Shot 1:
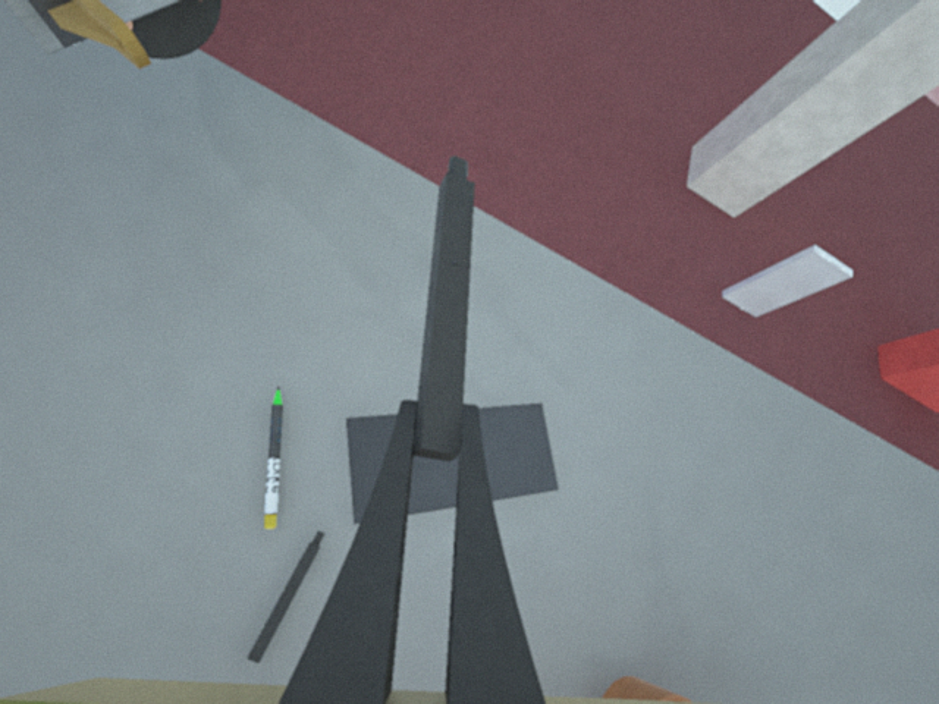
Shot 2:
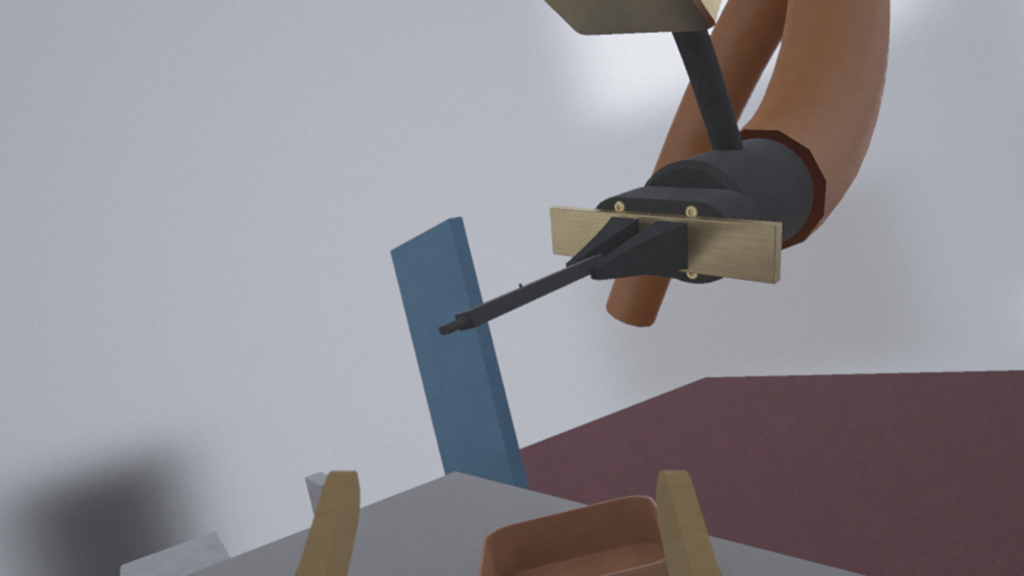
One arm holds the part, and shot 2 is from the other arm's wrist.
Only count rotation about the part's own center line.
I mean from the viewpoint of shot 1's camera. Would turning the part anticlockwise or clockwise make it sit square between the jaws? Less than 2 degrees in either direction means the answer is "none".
Anticlockwise
